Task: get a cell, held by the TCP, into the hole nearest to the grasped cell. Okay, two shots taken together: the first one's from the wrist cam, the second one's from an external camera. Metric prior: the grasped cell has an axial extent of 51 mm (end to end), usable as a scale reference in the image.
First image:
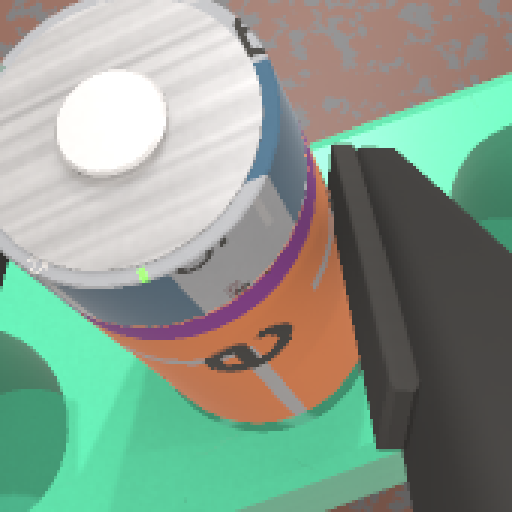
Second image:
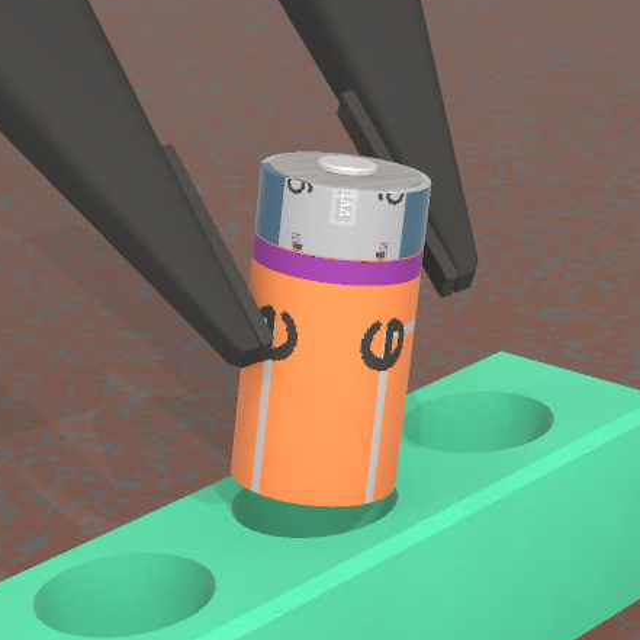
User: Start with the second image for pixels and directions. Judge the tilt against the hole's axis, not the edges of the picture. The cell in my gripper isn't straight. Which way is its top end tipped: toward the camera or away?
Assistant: Away from the camera.
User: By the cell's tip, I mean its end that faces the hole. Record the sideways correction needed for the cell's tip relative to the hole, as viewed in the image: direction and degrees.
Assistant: Right, 10°
